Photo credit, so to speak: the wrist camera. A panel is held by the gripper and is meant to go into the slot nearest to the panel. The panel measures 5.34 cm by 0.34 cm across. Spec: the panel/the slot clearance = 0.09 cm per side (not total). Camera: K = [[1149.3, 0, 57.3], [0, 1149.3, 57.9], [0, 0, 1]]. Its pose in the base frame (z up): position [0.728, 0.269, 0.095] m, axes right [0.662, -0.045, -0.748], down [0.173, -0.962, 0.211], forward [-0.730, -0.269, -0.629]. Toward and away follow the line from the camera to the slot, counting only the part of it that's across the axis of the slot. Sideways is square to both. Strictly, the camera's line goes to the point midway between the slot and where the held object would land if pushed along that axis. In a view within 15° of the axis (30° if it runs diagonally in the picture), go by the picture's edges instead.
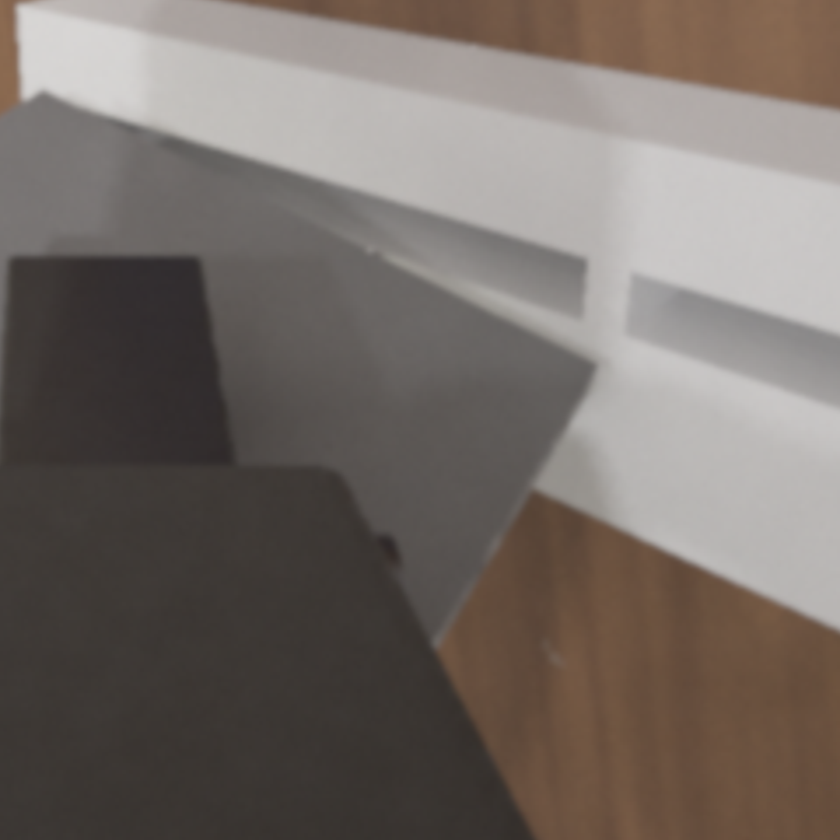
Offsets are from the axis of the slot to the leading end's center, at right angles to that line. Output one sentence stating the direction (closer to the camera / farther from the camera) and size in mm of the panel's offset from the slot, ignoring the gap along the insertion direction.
The panel is 3.8 mm closer to the camera.
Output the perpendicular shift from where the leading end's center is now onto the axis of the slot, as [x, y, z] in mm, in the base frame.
[-4.1, -0.7, 0.0]
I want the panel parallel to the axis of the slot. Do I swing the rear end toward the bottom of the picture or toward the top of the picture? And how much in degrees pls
Up, 13.0 degrees
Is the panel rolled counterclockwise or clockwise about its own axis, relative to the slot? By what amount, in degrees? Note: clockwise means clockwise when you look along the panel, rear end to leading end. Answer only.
Clockwise, 14.4 degrees
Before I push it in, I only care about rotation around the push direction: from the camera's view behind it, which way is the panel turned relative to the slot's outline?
Clockwise
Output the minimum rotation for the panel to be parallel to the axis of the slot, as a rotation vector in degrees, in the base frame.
[-12, -6, 0]
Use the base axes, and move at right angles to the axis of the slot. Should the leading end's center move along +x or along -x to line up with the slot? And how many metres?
-x, 0.0041 m
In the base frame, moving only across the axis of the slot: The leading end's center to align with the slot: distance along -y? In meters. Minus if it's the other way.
0.0007
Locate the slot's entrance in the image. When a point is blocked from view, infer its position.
(285, 194)
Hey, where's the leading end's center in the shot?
(278, 219)
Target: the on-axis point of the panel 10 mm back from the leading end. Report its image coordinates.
(212, 283)
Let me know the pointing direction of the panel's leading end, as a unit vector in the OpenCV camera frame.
[0.65, -0.42, 0.63]
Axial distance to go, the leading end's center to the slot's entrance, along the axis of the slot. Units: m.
0.0062 m
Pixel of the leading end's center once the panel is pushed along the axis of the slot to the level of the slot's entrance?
(322, 198)
